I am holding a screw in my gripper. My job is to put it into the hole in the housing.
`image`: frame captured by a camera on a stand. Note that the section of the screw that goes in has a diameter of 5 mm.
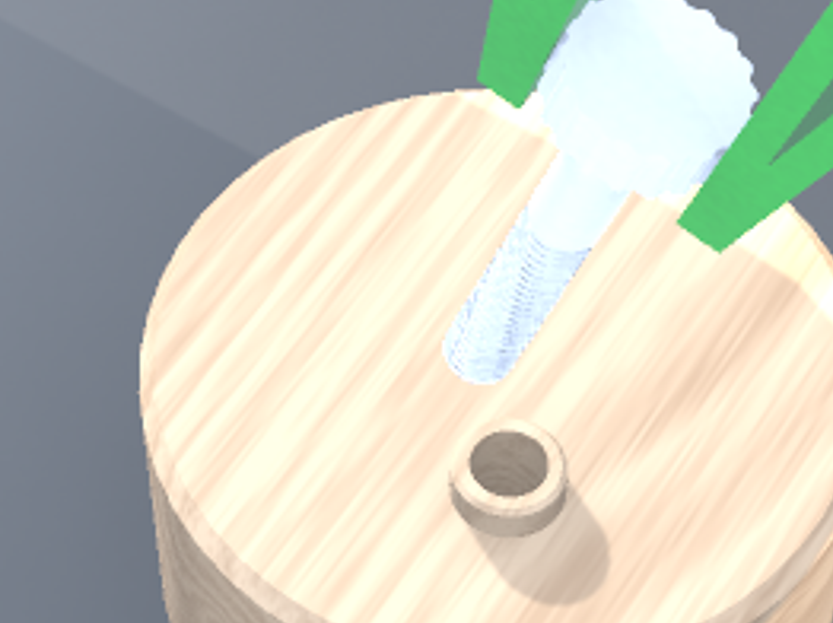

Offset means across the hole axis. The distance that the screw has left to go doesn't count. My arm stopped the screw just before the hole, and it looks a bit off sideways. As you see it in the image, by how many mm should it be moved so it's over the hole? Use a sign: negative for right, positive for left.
-3 mm

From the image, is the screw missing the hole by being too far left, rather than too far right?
Yes

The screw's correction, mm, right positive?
3 mm

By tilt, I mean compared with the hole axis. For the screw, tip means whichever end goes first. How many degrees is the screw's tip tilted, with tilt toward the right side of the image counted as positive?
-17°

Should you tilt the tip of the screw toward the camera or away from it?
toward

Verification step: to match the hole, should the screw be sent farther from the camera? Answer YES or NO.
NO
